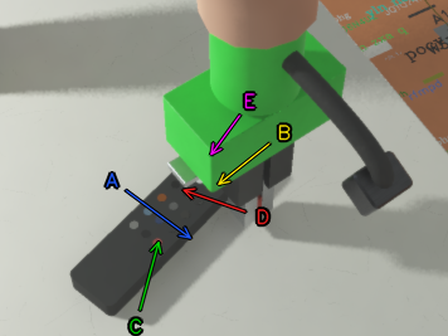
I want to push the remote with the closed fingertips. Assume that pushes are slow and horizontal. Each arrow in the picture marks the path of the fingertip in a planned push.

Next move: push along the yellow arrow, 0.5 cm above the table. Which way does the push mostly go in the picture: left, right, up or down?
left

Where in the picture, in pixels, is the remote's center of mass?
(163, 222)

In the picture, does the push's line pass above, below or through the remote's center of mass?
Through it

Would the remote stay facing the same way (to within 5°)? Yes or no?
Yes
